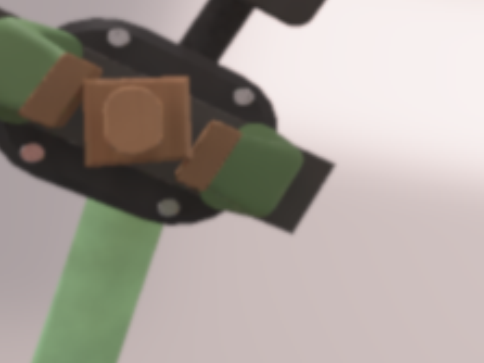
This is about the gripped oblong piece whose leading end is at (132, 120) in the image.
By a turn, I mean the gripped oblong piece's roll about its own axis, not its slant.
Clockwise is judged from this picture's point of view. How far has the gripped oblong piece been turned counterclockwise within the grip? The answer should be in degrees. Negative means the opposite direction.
32
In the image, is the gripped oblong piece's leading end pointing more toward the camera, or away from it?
toward
